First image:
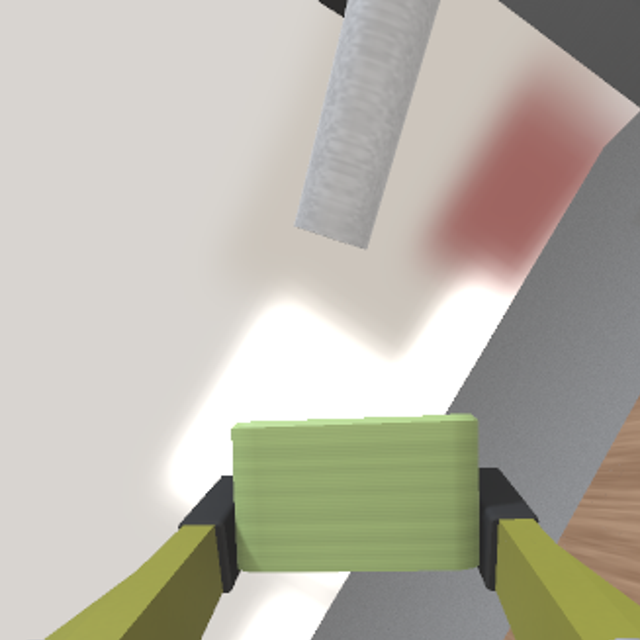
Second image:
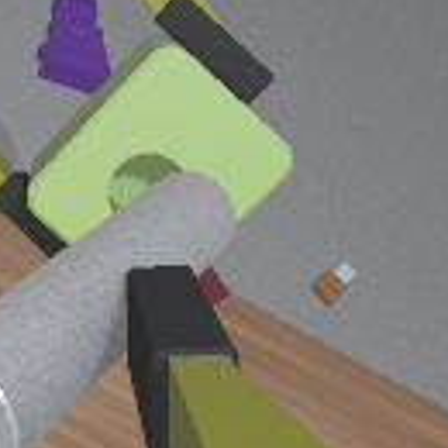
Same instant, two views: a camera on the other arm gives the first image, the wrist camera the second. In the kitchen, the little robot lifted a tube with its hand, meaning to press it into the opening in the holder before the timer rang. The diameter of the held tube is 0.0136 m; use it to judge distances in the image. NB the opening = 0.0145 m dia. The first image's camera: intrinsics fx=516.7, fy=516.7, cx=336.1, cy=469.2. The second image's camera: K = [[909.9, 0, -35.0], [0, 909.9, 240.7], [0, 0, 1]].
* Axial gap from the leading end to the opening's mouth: 32.6 mm
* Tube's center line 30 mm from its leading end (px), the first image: (384, 38)
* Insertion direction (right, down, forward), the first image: [0.03, 1.00, 0.08]

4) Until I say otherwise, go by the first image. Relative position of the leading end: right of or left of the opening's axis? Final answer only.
Left

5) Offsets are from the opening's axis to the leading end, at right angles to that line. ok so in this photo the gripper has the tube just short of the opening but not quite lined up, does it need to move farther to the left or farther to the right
farther to the right
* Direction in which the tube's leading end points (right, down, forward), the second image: [0.54, -0.32, 0.78]
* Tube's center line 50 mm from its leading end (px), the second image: (23, 360)

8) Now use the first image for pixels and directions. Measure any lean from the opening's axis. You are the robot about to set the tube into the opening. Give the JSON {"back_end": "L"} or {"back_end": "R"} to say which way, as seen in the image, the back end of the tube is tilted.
{"back_end": "R"}

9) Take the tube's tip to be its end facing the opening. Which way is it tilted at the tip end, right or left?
left

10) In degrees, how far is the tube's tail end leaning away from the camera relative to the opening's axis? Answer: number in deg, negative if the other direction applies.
-18.5

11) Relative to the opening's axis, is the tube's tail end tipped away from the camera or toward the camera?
Toward
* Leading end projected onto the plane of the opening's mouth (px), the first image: (336, 420)
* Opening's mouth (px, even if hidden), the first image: (368, 419)
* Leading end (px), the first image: (330, 238)
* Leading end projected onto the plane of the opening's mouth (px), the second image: (168, 166)
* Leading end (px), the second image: (189, 216)
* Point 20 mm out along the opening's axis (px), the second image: (157, 223)
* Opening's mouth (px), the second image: (147, 192)

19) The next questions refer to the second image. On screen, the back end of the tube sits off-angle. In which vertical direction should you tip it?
Up

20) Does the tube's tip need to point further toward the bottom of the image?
Yes
